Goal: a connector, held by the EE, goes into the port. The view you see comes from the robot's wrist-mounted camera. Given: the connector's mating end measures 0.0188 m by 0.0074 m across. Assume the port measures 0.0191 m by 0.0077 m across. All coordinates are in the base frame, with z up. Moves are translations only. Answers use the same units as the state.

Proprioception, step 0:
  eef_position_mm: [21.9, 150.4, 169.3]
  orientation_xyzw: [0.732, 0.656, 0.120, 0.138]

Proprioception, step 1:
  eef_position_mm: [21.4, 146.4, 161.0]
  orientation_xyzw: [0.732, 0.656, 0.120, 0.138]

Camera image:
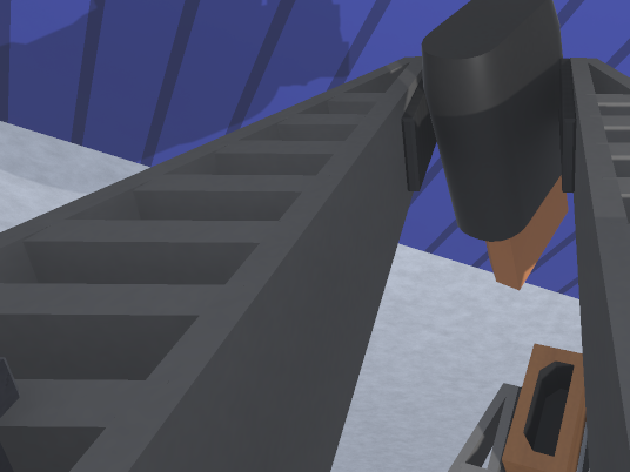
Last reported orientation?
[0.732, 0.656, 0.120, 0.138]

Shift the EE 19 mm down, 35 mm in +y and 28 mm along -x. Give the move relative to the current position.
[-28.0, 35.0, -19.0]

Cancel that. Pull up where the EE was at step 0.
[21.9, 150.4, 169.3]
